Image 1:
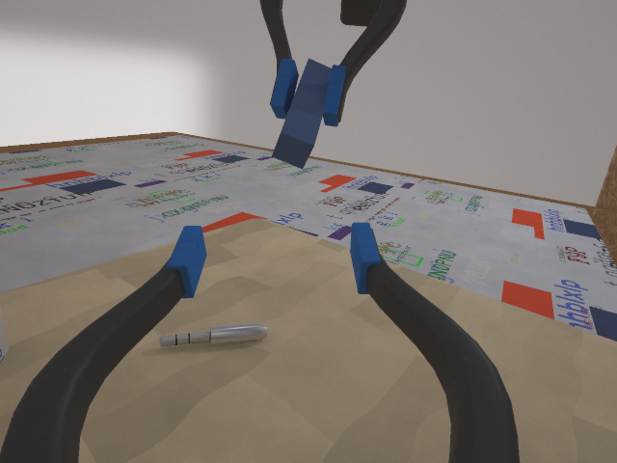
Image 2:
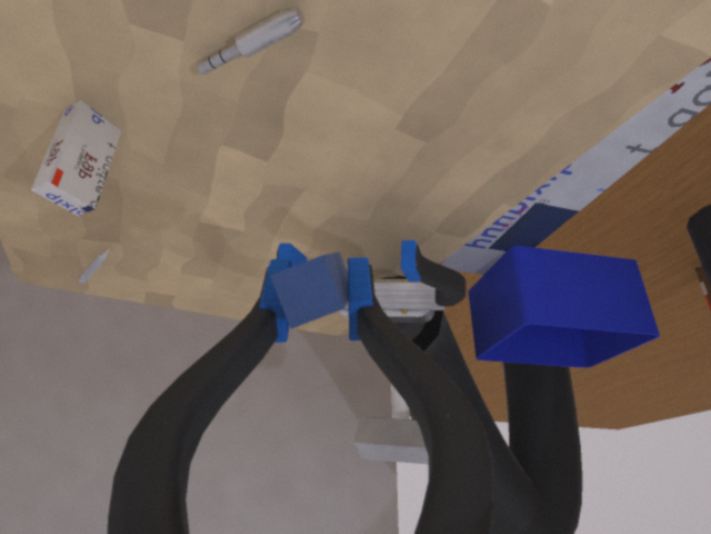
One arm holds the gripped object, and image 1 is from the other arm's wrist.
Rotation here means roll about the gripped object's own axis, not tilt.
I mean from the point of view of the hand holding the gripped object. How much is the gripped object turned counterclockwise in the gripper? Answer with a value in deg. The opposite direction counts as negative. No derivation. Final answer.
20
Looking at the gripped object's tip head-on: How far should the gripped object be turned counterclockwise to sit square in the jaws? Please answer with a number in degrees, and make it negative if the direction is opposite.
20
